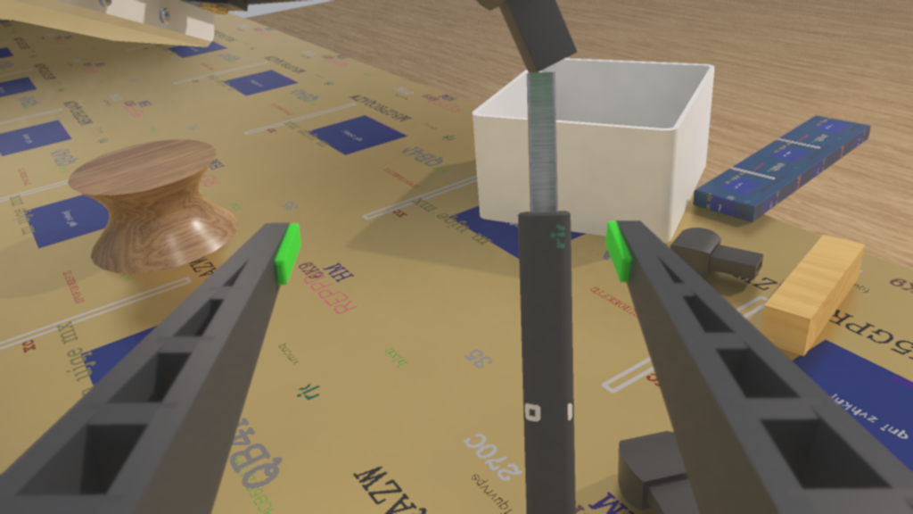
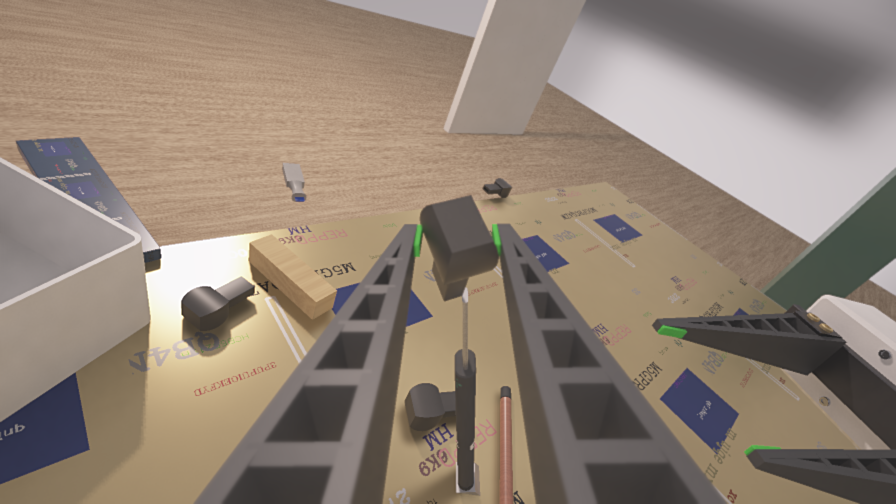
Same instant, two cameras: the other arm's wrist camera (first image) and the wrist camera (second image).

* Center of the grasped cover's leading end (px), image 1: (553, 63)
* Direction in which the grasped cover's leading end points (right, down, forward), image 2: [-0.13, 0.51, 0.85]
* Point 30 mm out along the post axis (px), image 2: (464, 229)
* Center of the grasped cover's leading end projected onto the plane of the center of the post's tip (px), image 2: (447, 288)
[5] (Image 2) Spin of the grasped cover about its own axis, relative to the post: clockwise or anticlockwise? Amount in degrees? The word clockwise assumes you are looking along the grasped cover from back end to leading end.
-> 22° anticlockwise
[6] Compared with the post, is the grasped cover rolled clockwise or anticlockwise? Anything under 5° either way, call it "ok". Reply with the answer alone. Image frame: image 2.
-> Anticlockwise
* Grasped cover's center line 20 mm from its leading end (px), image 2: (453, 257)
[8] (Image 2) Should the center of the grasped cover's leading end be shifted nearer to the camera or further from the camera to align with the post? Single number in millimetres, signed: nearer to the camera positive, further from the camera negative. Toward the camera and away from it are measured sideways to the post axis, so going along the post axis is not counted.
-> 4
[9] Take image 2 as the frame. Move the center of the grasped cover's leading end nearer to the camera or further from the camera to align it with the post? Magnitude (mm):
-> 4 mm nearer
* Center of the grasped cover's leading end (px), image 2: (447, 282)
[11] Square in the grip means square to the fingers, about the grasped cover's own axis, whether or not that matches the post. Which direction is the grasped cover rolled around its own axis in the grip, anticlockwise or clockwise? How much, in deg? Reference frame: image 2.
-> 21° anticlockwise
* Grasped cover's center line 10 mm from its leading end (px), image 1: (539, 32)
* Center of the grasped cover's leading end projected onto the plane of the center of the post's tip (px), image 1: (553, 73)
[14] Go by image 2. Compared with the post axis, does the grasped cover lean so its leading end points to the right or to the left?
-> Left
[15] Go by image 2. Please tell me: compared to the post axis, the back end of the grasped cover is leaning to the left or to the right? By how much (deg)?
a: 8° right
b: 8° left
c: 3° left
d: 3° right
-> a
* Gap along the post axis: 3 mm
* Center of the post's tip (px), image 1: (540, 72)
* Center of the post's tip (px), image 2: (464, 294)
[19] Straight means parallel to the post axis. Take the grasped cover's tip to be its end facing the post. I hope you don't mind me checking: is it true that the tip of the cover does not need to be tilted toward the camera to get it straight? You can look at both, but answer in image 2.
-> No
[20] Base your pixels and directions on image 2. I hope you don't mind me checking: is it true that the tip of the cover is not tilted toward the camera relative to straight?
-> Yes
